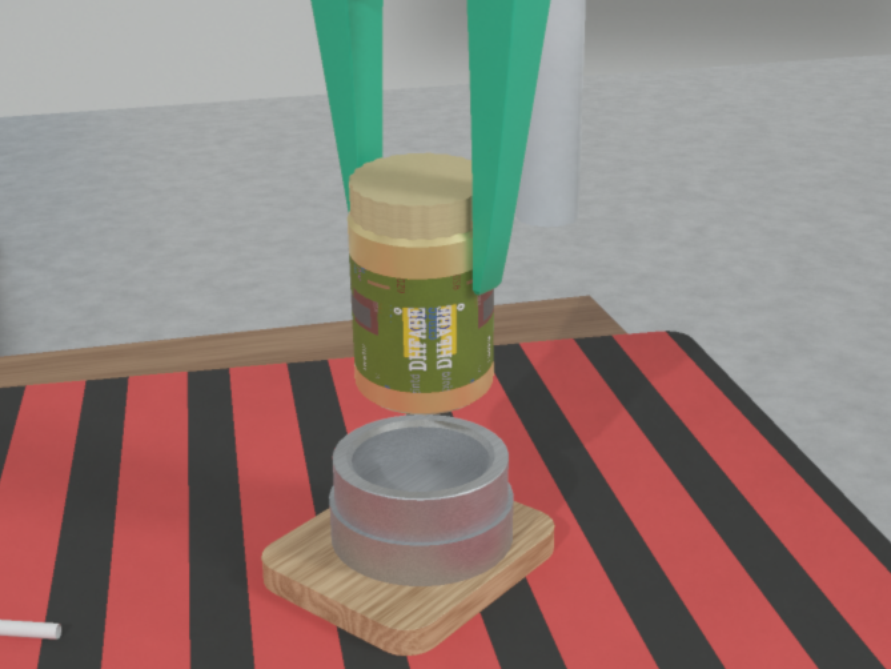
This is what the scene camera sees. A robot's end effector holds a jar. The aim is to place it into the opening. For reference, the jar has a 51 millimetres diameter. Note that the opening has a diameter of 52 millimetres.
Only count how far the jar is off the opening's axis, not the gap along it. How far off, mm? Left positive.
-1.9 mm
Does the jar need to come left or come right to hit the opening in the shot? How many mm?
Left, 1.9 mm
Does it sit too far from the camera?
Yes.
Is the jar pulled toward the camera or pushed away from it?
pushed
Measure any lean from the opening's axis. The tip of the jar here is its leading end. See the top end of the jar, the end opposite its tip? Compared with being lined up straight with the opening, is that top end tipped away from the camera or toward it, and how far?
Toward the camera, 6 degrees.
